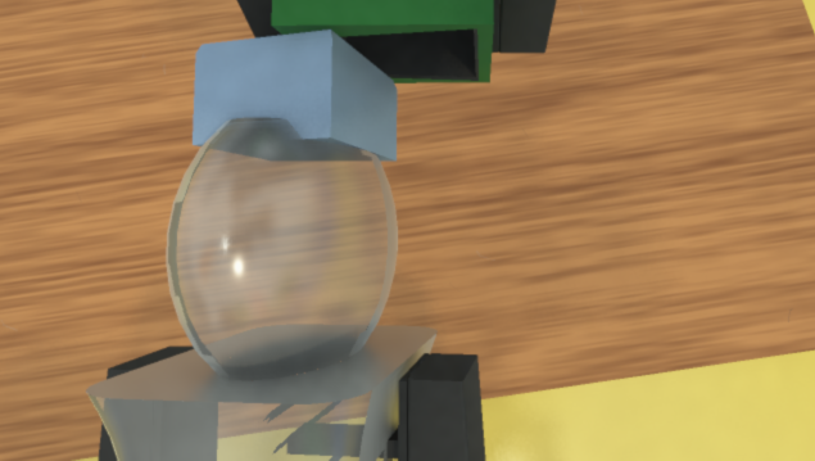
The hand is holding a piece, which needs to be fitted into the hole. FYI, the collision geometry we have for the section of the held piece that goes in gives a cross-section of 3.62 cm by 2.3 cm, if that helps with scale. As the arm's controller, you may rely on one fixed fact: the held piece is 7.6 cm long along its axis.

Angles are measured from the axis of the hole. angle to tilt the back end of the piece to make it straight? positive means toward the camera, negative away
-2°
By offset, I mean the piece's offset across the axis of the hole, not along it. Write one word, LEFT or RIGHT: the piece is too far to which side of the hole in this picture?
LEFT
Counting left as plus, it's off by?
16.4 mm
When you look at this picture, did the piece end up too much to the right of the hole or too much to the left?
left
